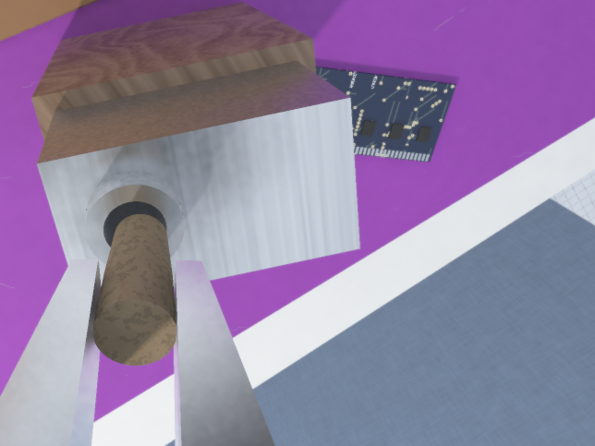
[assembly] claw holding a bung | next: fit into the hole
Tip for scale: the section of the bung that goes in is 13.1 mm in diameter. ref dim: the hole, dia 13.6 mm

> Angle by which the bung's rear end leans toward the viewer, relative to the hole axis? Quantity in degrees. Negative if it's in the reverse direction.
-1
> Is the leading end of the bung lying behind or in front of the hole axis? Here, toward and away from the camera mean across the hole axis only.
behind
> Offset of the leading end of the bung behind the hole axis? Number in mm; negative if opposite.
+1.5
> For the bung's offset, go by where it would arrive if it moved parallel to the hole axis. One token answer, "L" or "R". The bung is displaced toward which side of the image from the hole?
R
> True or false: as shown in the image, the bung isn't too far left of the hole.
True
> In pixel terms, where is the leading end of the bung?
[140, 237]
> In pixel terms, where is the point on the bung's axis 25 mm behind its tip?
[135, 316]
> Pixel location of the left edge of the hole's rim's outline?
[103, 232]
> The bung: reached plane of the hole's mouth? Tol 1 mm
yes
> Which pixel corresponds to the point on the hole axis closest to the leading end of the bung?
[135, 231]
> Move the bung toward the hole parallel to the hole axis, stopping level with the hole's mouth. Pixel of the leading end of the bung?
[140, 235]
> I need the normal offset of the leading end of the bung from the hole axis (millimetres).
1.9 mm
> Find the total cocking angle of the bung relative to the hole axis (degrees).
5°
